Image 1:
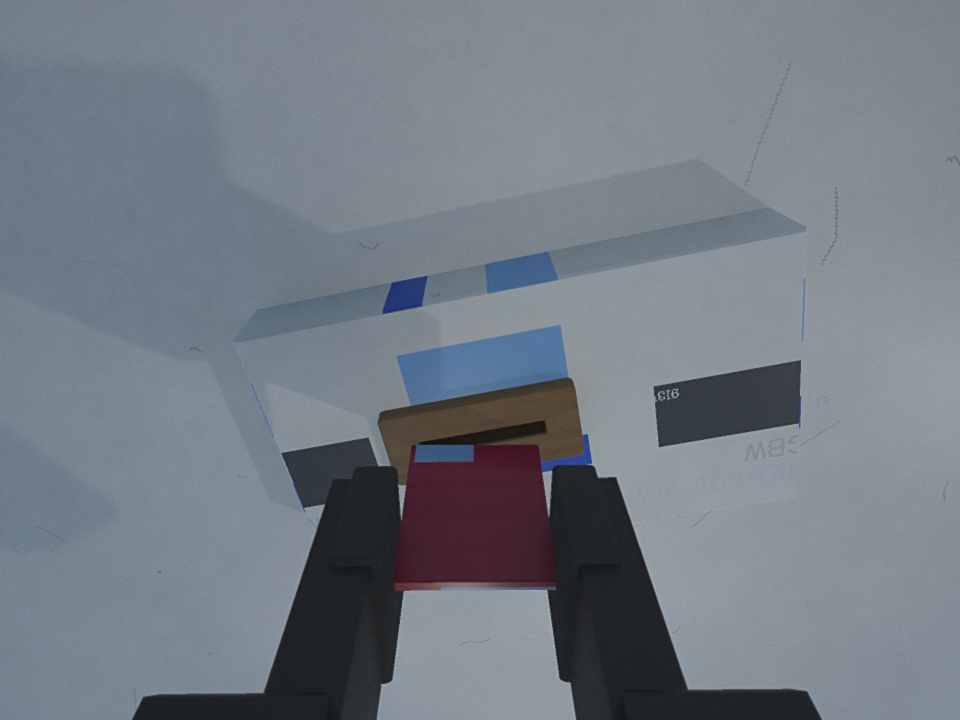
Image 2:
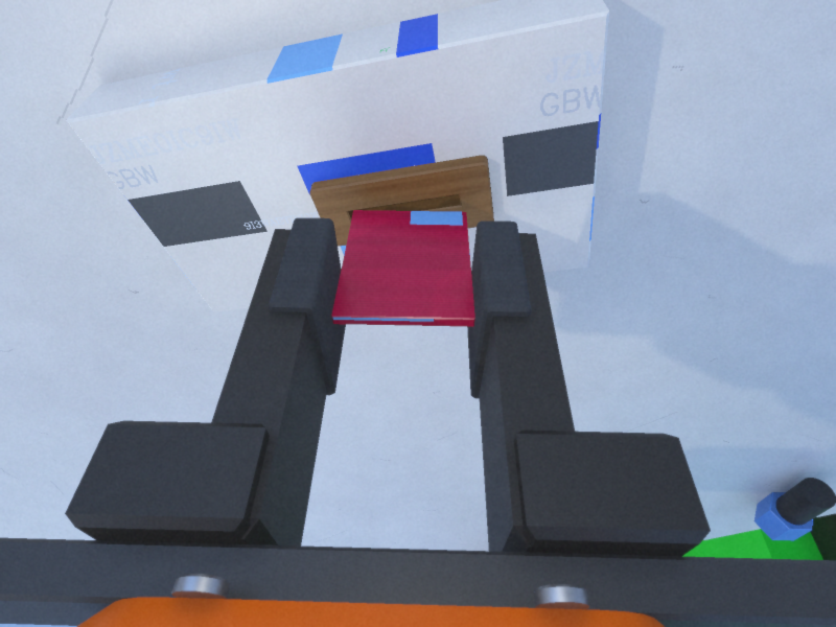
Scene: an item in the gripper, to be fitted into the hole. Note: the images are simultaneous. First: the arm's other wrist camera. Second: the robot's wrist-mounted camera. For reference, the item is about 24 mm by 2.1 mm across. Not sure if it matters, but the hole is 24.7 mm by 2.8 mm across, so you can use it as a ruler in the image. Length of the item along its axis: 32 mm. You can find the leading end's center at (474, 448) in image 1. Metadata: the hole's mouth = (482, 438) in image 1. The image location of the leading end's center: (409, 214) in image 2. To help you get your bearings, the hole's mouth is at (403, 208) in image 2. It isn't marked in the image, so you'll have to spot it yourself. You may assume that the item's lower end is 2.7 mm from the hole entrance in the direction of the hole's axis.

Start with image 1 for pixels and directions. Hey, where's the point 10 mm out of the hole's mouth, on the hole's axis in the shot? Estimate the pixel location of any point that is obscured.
(483, 469)

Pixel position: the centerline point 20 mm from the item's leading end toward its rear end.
(475, 526)

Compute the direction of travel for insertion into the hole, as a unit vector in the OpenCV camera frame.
[-0.01, -0.45, 0.89]

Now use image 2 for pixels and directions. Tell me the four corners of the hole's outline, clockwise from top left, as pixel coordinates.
(347, 211), (459, 195), (460, 205), (351, 221)

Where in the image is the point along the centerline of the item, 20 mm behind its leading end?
(406, 275)

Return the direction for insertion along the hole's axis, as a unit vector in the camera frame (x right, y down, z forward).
[0.03, -0.75, 0.66]

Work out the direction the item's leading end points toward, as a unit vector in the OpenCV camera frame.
[0.02, -0.71, 0.71]

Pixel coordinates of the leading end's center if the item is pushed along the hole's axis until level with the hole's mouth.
(410, 206)

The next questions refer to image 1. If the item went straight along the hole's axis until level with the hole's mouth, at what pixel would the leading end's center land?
(474, 440)

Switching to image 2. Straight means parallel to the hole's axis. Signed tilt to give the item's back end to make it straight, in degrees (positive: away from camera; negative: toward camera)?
+4°

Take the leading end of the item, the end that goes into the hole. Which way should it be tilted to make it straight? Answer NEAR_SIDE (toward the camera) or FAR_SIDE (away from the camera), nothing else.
NEAR_SIDE

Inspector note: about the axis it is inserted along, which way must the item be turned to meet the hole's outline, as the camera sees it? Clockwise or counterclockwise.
counterclockwise

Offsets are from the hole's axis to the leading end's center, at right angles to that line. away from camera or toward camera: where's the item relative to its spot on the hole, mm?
toward camera, 1 mm

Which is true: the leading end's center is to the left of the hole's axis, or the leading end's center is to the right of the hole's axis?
right

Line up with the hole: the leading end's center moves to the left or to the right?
left
